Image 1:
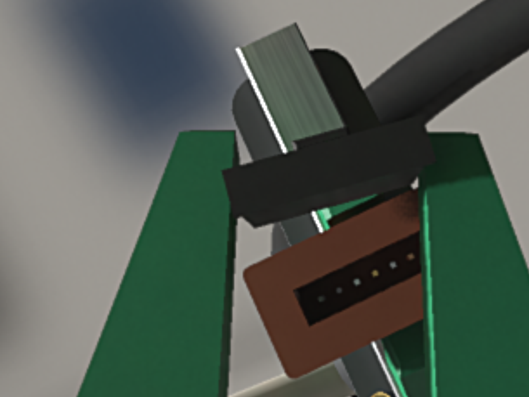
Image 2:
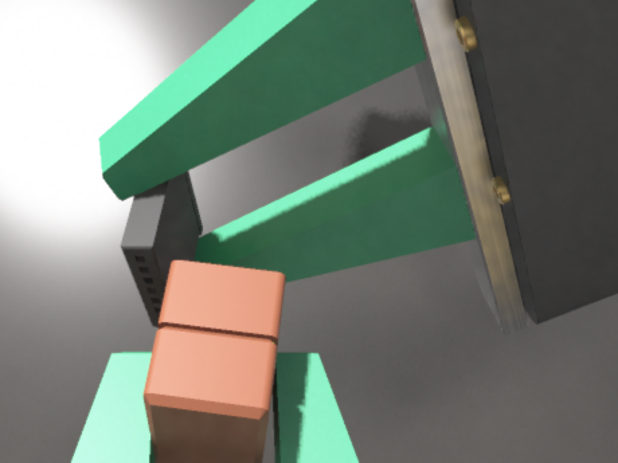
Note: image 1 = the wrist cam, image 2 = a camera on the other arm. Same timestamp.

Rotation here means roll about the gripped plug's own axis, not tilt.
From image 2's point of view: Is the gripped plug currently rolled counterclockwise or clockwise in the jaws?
Clockwise
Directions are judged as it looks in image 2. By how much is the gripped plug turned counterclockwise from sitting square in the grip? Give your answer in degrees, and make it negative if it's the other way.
-16.1
